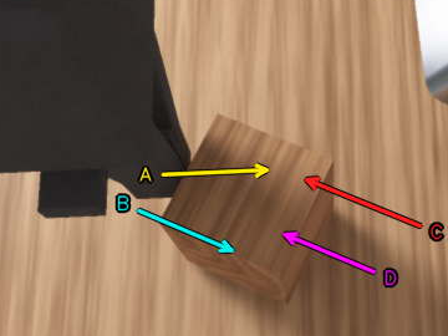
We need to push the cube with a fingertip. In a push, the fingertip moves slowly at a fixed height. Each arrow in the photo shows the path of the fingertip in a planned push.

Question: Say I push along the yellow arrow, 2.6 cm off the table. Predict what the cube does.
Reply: It slides, and turns clockwise by about 25° (seen from above).
